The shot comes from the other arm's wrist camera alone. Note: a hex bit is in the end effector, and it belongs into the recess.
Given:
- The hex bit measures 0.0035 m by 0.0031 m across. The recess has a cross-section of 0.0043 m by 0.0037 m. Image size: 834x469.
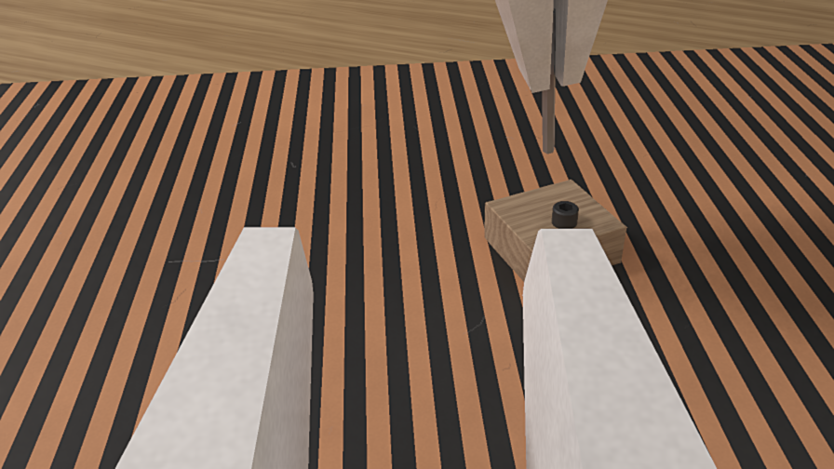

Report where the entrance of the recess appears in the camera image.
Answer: (565, 207)
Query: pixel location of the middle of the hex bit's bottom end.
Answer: (548, 150)
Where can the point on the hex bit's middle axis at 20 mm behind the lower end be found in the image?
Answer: (548, 98)
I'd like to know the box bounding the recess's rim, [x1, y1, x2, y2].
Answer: [559, 203, 572, 211]
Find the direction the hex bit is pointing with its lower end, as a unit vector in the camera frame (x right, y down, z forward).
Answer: [0.12, 0.61, 0.79]
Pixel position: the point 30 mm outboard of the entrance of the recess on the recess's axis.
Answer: (575, 110)
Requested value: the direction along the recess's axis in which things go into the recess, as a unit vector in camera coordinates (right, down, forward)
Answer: [0.02, 0.81, 0.58]
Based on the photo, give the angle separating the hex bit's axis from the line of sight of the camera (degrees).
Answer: 43°
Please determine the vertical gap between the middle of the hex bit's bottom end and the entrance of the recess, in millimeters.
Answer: 11.7 mm
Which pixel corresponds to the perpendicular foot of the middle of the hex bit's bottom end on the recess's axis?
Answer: (569, 171)
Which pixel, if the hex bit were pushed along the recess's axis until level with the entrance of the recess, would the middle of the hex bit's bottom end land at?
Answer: (545, 185)
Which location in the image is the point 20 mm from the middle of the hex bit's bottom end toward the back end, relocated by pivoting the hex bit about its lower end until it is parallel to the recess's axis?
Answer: (553, 85)
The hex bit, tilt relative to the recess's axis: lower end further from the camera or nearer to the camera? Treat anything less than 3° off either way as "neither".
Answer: Further
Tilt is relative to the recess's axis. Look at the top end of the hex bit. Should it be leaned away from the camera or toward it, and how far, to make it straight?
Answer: Away from the camera, 18 degrees
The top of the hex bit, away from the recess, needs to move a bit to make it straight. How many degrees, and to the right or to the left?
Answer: 3° to the right
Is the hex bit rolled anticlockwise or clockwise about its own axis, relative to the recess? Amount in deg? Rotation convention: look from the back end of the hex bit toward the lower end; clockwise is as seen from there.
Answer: Hard to tell from this view: somewhere between 27° clockwise and 7° anticlockwise. I'd look again from closer, or from another side.
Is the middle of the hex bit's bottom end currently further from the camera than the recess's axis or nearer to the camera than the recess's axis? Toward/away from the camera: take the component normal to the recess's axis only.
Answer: Further
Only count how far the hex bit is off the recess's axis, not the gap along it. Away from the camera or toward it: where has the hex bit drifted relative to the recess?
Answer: Away from it
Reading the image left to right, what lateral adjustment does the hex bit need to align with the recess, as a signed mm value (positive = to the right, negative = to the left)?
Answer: +6.3 mm
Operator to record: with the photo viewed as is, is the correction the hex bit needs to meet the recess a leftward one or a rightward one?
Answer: Rightward
